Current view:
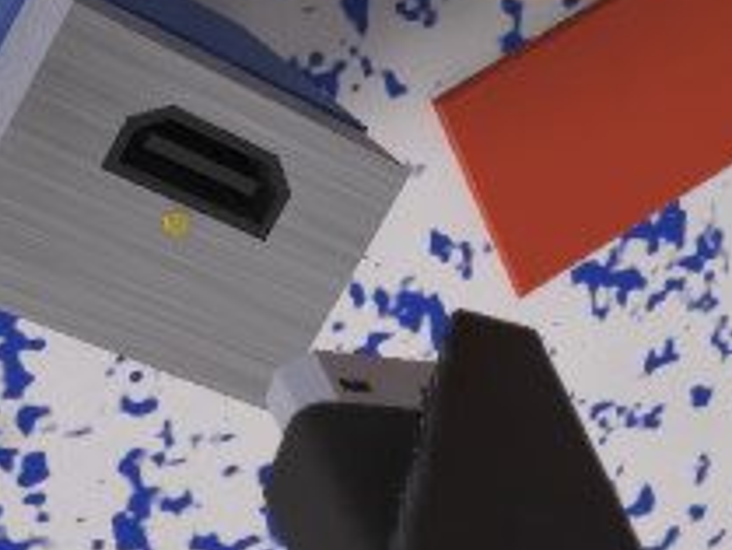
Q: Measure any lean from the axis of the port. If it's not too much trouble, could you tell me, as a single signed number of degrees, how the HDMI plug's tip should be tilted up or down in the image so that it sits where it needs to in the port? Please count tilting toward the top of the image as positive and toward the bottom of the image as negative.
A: -10°
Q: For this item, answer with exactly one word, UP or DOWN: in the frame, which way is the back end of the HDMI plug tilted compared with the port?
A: DOWN
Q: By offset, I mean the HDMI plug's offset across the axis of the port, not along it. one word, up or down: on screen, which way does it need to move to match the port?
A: up
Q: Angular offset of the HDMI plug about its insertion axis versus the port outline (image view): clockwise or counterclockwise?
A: counterclockwise
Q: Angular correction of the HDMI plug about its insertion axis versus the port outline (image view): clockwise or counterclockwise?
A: clockwise
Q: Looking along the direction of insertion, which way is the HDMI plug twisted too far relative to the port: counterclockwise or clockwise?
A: counterclockwise
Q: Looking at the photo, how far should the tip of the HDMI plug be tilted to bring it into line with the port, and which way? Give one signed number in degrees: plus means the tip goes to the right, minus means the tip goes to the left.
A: -4°
